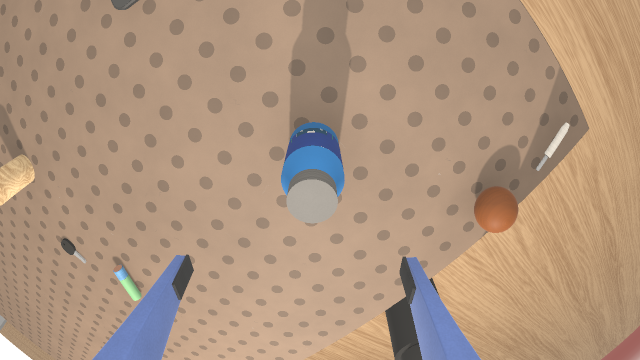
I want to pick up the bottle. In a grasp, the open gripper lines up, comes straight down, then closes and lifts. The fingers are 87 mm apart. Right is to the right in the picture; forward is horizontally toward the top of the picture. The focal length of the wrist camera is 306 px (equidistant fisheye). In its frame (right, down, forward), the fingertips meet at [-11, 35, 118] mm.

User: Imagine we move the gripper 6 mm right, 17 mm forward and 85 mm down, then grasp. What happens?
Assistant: It slips out as the fingers close.
